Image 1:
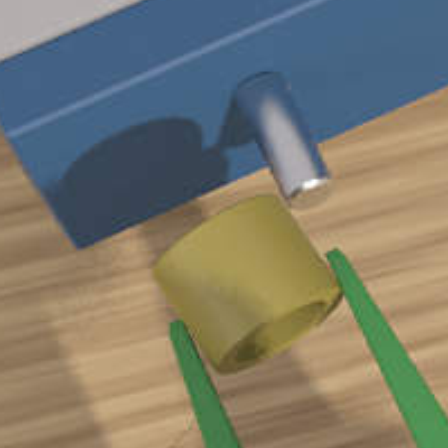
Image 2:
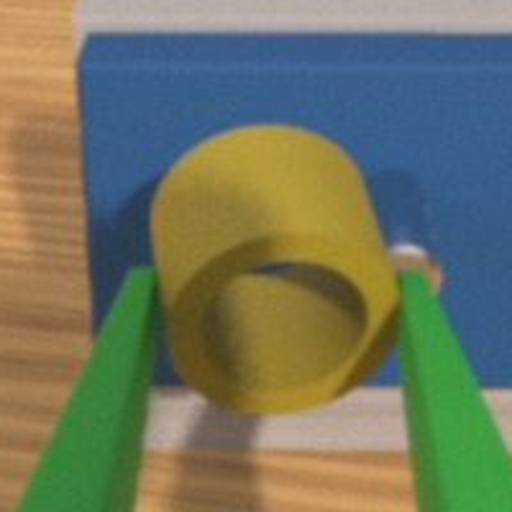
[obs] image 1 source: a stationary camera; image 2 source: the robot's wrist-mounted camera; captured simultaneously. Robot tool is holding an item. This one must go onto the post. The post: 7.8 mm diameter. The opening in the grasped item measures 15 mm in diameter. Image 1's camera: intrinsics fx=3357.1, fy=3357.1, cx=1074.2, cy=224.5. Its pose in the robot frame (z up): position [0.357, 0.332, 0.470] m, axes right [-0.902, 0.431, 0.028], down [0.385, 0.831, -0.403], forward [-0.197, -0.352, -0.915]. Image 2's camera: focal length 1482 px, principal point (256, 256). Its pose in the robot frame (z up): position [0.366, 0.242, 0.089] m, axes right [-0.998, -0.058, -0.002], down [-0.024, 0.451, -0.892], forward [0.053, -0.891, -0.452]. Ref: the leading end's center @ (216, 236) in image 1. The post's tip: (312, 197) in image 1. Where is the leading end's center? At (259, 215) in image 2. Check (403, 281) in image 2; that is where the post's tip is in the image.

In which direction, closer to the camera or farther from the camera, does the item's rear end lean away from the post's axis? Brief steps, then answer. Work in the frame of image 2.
Leading end at (259, 215)
10 mm back along its center line: (273, 279)
If it were straight, that would be at (257, 262)
The difference has a component of 20.1 px farther from the camera
At about 9.75 px/mm, that's 20.1 / 9.75 = 2.1 mm
Its rear end leans asin(2.1 / 10) = 12° that way, so its leading end points closer to the camera
Final answer: farther
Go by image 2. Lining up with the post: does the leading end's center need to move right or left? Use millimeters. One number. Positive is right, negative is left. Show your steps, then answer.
Leading end at (259, 215), post at (403, 281)
Gap along the axis ≈ 4.1 mm
Pushed straight on, it lands at (259, 197)
Its miss has a component of 137.6 px left
Scale that way ≈ 9.95 px/mm
Offset = 137.6 / 9.95 = 13.8 mm
Final answer: 13.8
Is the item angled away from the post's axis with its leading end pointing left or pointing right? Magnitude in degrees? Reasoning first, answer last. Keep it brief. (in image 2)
Leading end at (259, 215)
10 mm back along its center line: (273, 279)
If it were straight, that would be at (257, 262)
The difference has a component of 14.1 px right
At about 10.96 px/mm, that's 14.1 / 10.96 = 1.3 mm
Its rear end leans asin(1.3 / 10) = 7° that way, so its leading end points left
Final answer: 7 degrees left
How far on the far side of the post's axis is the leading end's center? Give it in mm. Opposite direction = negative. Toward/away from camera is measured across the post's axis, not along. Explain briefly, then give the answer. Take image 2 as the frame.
Image 2: leading end at (259, 215), post at (403, 281)
Image 1: leading end at (216, 236), post at (312, 197)
Let g be the gap along the axis, d the offset away from image 2's camera, and s the offset to the right in image 2
s ≈ -13.8 mm
In image 2 it looks -8.5 mm out along the axis: 0.47 g + 0.88 d + 0.08 s = -8.5
In image 1 it looks -0.7 mm out along the axis: 0.9 g + 0.44 d - 0.03 s = -0.7
Solving: g = 3.9 mm, d = -10.5 mm
Final answer: -10.5
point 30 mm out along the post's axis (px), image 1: (394, 366)
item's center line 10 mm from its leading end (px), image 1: (254, 292)
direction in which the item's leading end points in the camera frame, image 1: [-0.58, -0.81, 0.12]
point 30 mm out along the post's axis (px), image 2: (430, 449)
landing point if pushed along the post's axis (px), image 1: (205, 213)
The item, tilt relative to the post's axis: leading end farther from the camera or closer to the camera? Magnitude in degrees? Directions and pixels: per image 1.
11 degrees closer
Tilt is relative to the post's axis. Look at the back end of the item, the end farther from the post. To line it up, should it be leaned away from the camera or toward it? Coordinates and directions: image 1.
Toward it
